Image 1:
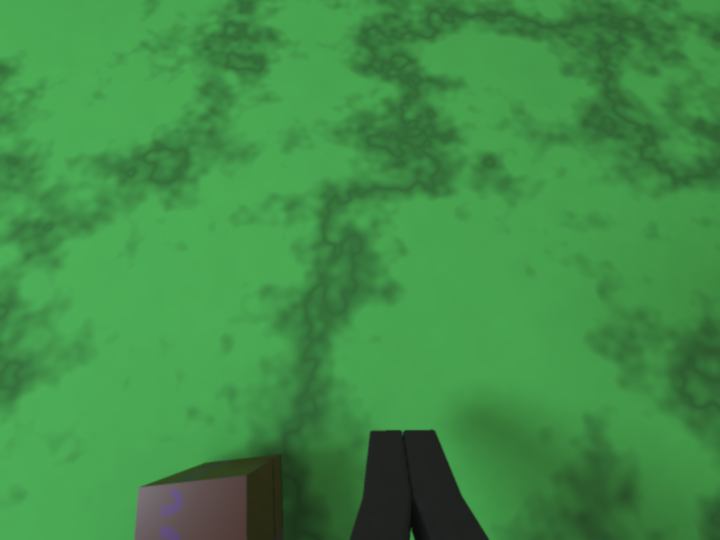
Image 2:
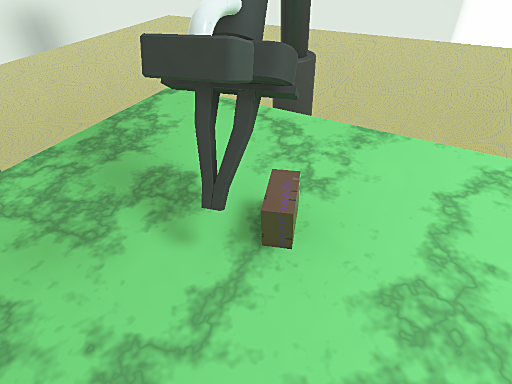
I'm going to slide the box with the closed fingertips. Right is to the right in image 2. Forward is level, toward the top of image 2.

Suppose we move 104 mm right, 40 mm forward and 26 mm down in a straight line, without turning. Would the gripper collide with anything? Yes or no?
Yes
